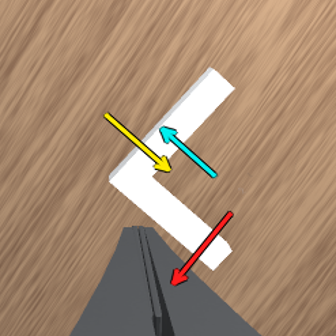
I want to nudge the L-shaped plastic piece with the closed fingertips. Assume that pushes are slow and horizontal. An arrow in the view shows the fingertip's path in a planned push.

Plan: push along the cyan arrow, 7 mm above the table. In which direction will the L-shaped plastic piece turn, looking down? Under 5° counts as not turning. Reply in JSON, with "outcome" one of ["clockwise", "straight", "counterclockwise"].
{"outcome": "counterclockwise"}
